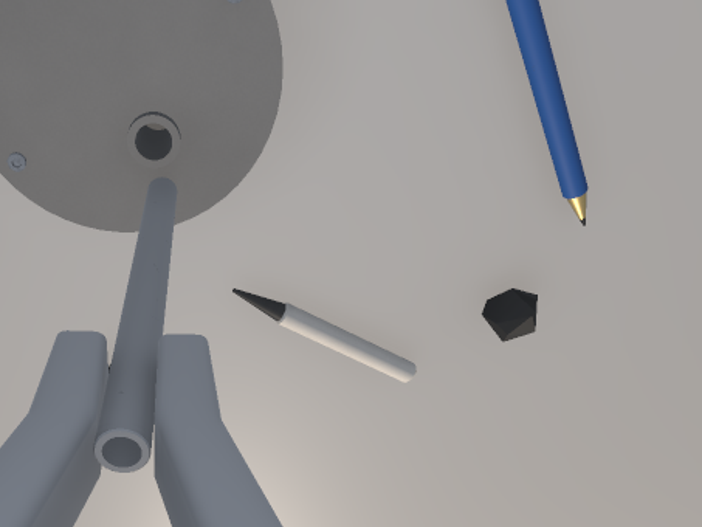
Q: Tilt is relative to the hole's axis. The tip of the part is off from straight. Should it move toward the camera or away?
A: toward
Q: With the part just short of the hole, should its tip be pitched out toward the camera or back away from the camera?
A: Out toward the camera
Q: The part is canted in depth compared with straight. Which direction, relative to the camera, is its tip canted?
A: Away from the camera
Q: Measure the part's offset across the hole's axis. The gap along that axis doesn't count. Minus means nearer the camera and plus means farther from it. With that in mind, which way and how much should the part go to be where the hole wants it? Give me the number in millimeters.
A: -14 mm
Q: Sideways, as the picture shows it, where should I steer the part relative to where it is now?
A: Further left
